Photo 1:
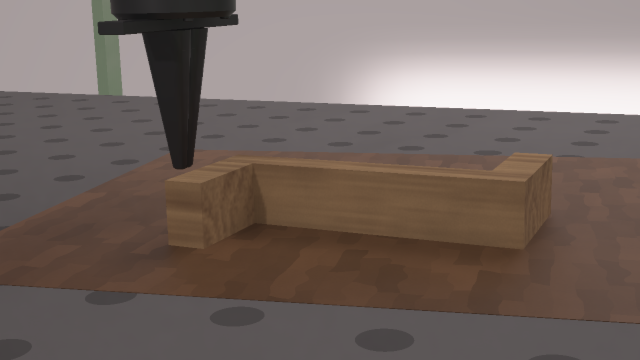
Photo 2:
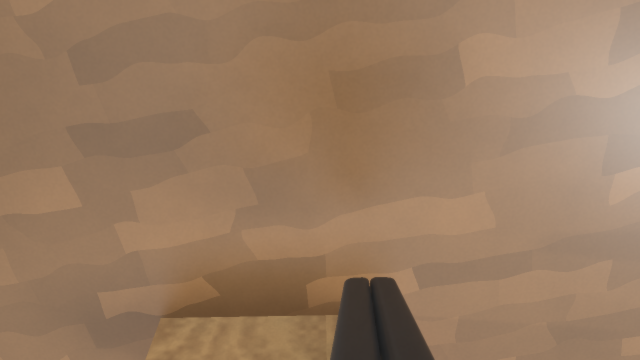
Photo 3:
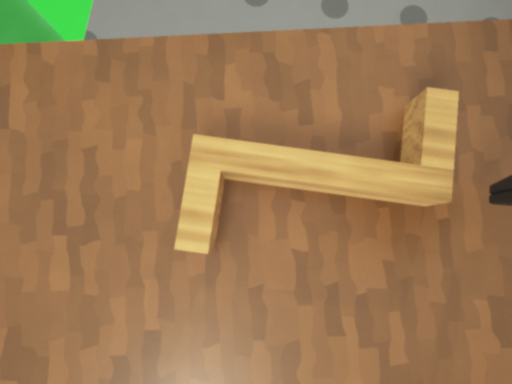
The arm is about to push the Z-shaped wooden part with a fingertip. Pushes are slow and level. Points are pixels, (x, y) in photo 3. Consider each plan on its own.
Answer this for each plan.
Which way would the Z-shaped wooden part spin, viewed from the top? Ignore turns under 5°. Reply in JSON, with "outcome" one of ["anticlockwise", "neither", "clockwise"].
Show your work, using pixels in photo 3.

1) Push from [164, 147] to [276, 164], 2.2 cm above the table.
Center of mass: [316, 172]
The line of the push goes through the center of mass.
That leaves almost no lever to turn it.
Answer: {"outcome": "neither"}

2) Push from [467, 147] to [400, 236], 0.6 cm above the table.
Center of mass: [316, 172]
Looking along the push, its line passes 6.6 cm left of the center of mass.
Pushing on the left turns it clockwise.
Answer: {"outcome": "clockwise"}

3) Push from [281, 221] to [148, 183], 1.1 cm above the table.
Center of mass: [316, 172]
Looking along the push, its line passes 3.4 cm left of the center of mass.
Pushing on the left turns it clockwise.
Answer: {"outcome": "clockwise"}
